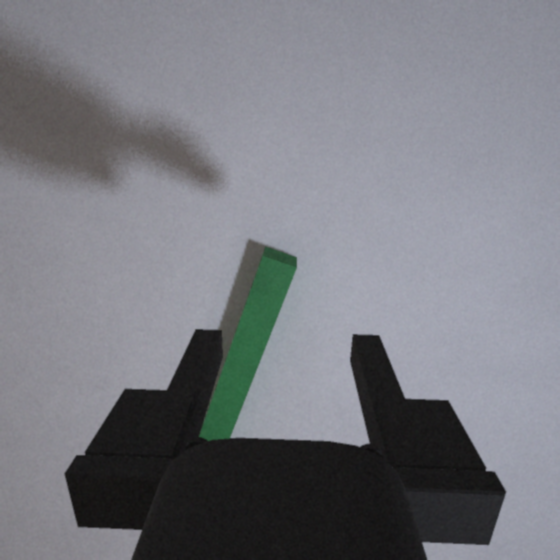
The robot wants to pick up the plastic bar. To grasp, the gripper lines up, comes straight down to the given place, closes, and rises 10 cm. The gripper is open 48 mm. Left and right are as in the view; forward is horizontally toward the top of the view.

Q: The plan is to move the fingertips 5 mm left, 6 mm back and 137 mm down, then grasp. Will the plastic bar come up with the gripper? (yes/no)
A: no

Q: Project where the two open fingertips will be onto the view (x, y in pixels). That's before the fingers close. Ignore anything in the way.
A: (249, 248) and (316, 250)

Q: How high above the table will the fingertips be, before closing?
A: 6 mm

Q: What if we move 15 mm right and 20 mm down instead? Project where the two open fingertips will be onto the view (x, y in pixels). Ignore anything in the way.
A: (266, 317) and (380, 321)

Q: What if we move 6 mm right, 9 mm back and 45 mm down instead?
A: (250, 310) and (348, 313)

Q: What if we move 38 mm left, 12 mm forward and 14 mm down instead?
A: (133, 294) and (252, 298)

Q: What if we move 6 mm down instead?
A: (225, 331) and (348, 335)
